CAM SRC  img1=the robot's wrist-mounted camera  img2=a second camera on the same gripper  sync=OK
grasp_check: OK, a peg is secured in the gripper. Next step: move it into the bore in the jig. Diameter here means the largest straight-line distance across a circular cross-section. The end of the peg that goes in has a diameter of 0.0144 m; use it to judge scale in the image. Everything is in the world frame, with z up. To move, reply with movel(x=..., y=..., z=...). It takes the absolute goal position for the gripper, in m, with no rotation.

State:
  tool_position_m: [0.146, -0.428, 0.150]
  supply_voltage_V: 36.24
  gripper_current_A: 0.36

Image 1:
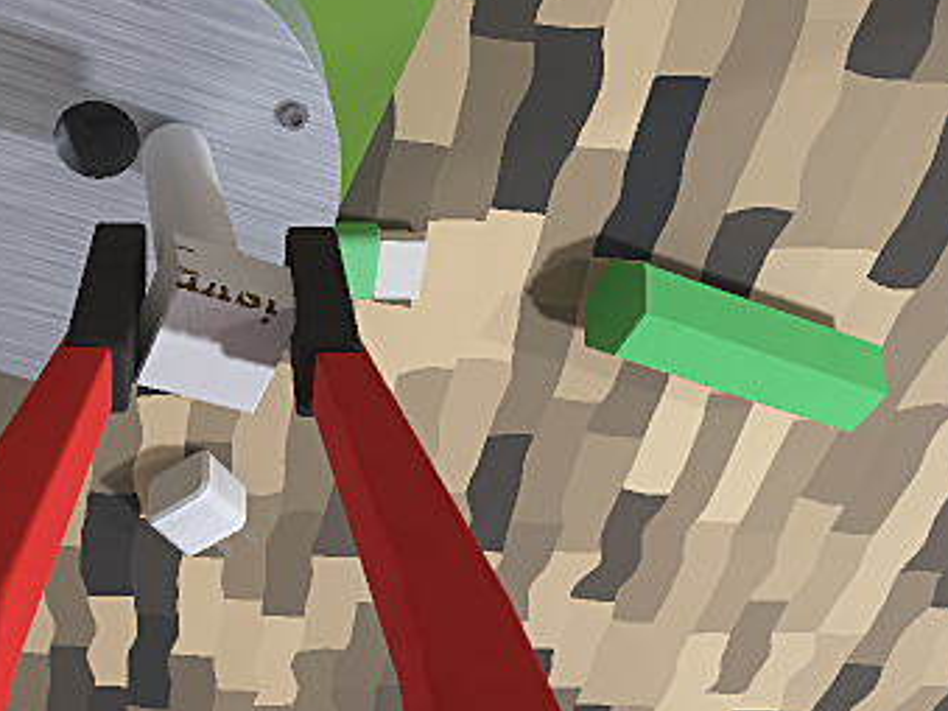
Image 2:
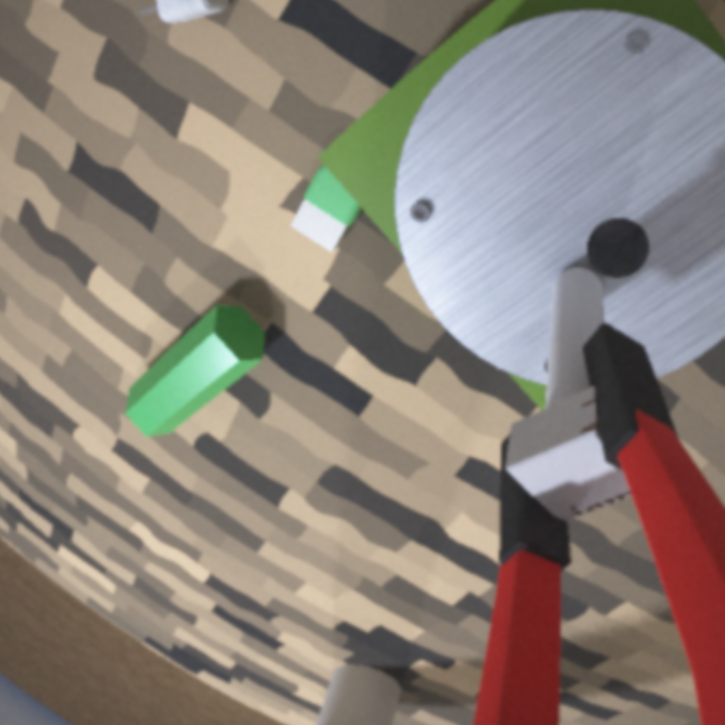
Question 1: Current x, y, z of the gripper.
[0.146, -0.428, 0.150]
